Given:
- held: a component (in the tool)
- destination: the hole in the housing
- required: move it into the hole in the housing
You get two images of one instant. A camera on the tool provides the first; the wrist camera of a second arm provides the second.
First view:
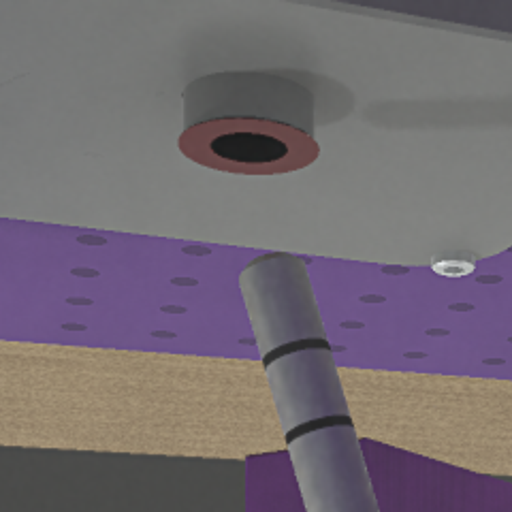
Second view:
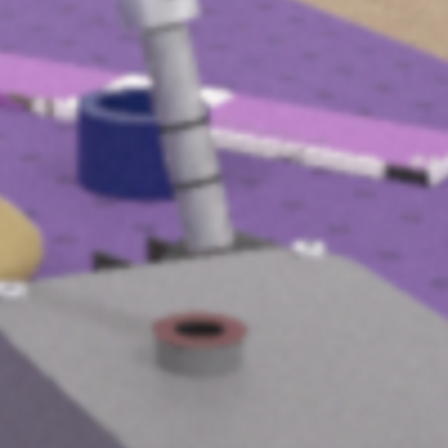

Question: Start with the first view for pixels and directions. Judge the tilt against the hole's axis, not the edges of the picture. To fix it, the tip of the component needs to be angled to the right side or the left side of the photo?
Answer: It needs to be angled to the right side.

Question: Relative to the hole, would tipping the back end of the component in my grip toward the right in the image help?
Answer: No

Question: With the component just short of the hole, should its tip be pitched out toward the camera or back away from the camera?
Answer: Out toward the camera

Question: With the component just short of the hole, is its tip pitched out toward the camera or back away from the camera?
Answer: Back away from the camera

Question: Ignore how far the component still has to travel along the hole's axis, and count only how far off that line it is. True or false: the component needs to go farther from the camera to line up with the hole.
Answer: False

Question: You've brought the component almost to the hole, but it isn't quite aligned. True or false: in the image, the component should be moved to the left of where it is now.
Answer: True

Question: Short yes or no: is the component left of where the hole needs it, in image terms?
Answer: No

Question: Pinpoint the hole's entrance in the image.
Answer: (249, 147)

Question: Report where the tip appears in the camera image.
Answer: (268, 262)

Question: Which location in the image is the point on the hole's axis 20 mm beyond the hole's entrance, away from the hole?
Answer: (247, 362)

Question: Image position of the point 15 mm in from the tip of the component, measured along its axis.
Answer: (313, 413)

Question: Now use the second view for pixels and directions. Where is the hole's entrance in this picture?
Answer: (199, 329)

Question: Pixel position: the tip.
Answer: (212, 251)

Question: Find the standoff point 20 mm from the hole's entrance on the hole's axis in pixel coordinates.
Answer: (201, 183)

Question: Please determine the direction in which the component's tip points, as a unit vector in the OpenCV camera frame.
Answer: [0.19, 0.94, 0.30]

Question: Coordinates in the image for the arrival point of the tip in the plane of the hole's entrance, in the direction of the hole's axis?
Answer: (211, 319)

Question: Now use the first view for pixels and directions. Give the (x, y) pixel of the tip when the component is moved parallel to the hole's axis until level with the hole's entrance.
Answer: (269, 163)

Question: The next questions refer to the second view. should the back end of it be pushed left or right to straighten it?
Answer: right

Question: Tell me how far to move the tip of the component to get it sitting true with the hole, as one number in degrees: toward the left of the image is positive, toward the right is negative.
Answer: 13.3°
